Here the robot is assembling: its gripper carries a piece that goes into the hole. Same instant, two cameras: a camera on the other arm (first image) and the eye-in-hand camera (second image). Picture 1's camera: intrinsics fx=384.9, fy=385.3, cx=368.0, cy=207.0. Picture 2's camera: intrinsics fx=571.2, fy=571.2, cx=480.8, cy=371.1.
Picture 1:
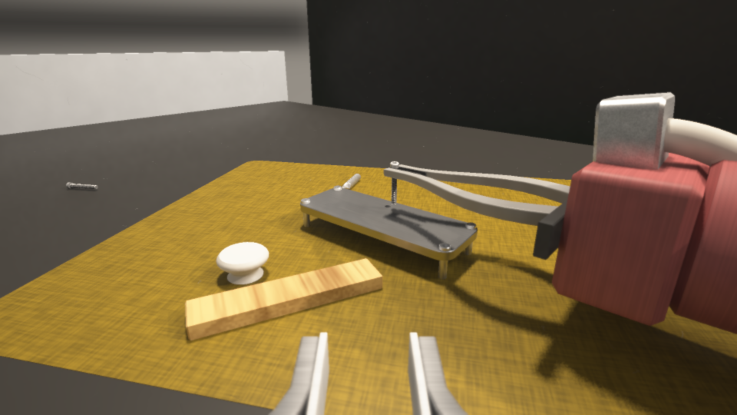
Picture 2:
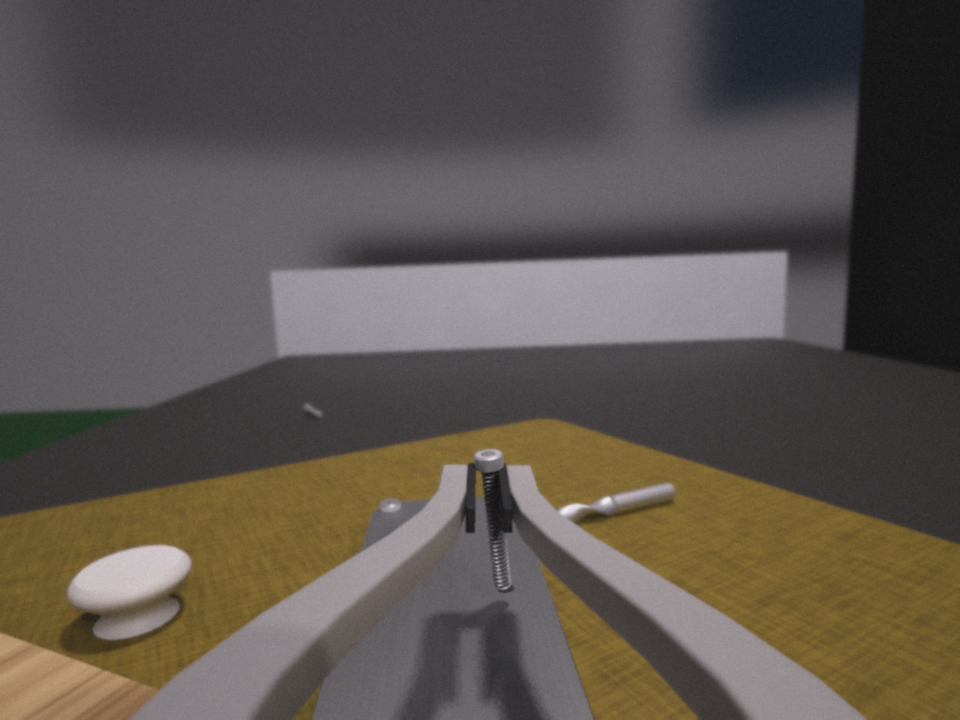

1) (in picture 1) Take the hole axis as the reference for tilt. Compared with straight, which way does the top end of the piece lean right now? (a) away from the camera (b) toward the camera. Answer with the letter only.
b

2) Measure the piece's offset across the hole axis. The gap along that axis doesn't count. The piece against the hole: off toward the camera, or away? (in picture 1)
toward the camera

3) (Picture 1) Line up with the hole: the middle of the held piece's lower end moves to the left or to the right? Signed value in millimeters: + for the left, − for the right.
4.6

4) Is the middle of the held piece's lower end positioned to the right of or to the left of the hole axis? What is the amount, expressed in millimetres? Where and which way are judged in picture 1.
right, 4.6 mm
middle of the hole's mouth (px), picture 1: (387, 206)
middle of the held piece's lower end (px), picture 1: (393, 203)
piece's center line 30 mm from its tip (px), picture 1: (394, 164)
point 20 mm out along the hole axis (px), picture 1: (388, 180)
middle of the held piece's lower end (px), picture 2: (502, 585)
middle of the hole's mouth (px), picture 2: (505, 587)
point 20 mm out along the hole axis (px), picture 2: (502, 507)
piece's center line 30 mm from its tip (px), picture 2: (488, 459)
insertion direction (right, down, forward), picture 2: [0.04, 0.99, 0.16]
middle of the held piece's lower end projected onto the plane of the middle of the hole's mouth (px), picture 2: (503, 603)
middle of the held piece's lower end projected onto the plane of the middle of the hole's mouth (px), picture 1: (393, 208)

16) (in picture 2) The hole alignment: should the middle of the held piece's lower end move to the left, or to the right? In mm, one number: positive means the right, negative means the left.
0.6

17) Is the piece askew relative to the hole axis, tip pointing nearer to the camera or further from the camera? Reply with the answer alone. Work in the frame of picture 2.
further

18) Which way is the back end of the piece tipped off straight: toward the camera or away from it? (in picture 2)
The back end is tipped toward the camera.
